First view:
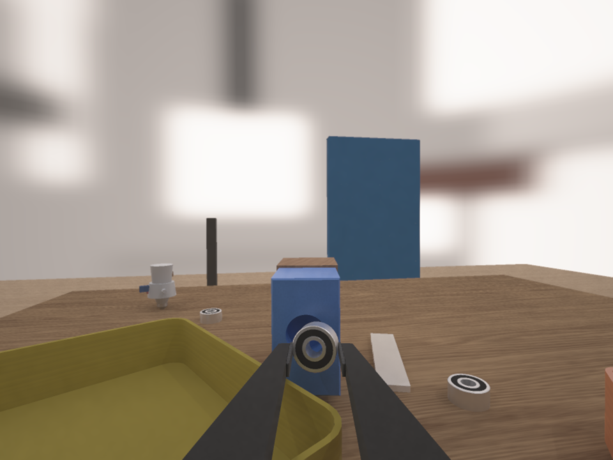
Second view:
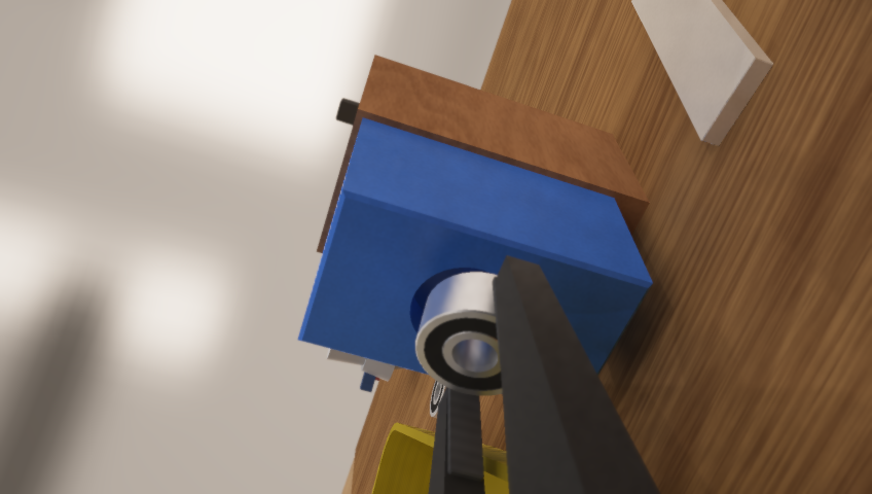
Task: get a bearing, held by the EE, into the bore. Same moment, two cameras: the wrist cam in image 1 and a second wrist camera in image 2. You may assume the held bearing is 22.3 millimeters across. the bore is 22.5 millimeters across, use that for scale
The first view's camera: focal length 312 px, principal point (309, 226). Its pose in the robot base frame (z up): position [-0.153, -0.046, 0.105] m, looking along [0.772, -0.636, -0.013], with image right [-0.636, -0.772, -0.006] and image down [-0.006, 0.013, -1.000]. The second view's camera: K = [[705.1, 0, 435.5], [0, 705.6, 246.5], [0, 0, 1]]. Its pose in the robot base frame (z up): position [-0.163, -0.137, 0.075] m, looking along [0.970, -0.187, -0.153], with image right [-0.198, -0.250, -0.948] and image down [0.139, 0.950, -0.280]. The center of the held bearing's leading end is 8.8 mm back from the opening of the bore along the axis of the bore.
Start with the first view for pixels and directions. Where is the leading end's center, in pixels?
(317, 343)
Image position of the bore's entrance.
(305, 334)
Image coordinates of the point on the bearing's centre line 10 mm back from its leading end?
(314, 348)
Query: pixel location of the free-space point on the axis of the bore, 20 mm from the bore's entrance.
(304, 349)
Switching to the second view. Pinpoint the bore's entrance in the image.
(463, 313)
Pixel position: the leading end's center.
(481, 316)
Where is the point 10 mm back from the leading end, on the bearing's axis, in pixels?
(475, 354)
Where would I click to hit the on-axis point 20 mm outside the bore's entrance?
(466, 377)
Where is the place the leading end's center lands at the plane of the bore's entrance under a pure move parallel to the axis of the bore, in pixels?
(480, 291)
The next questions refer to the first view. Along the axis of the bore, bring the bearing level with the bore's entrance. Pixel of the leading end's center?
(317, 337)
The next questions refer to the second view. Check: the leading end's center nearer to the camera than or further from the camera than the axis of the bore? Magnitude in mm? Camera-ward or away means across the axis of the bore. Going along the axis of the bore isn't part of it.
Nearer, 5.3 mm
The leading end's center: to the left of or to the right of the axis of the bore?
Right
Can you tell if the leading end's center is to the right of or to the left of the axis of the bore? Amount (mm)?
Right, 3.6 mm
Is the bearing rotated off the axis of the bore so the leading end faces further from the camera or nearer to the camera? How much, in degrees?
Nearer, 7°
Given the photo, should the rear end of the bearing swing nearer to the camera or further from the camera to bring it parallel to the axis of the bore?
Nearer
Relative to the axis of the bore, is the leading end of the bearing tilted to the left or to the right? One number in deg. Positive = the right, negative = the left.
10
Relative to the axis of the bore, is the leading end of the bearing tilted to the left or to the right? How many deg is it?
Right, 10°
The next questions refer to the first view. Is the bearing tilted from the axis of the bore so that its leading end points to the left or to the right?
Right
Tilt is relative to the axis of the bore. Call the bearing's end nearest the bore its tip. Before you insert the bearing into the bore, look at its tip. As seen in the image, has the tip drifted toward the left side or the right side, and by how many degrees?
The right side, 10 degrees
